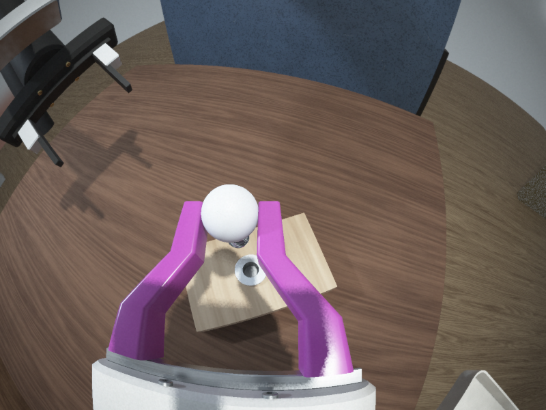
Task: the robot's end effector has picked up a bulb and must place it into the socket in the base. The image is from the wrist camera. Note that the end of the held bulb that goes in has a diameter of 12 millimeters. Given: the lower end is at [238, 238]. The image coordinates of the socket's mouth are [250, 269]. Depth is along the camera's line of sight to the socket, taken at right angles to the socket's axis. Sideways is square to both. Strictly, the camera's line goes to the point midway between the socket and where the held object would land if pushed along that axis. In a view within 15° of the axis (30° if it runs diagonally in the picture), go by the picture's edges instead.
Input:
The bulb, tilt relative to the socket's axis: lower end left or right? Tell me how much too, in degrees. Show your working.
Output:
Lower end at [238, 238]
30 mm back along its center line: [228, 209]
If it were straight, that would be at [228, 209]
The difference has a component of 0.2 px left
At about 2.46 px/mm, that's 0.2 / 2.46 = 0.1 mm
Its top leans asin(0.1 / 30) = 0° that way
So: 0°

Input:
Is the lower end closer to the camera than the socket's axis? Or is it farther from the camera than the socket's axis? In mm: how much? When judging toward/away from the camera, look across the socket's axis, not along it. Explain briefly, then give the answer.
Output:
Lower end at [238, 238], socket at [250, 269]
Gap along the axis ≈ 71.1 mm
Pushed straight in, it lands at [250, 271]
Its miss has a component of 2.2 px closer to the camera
Scale that way ≈ 1.18 px/mm
Offset = 2.2 / 1.18 = 1.9 mm
So: Closer, 1.9 mm

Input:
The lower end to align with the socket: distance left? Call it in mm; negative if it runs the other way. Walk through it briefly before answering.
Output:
Lower end at [238, 238], socket at [250, 269]
Gap along the axis ≈ 71.1 mm
Pushed straight in, it lands at [250, 271]
Its miss has a component of 0.9 px left
Scale that way ≈ 1.23 px/mm
Offset = 0.9 / 1.23 = 0.7 mm
So: -0.7

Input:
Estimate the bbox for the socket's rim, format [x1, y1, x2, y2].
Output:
[242, 261, 258, 277]

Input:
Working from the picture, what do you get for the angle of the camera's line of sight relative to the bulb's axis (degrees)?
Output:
24°

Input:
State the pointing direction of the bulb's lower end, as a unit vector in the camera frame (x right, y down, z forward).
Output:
[0.00, 0.51, 0.86]
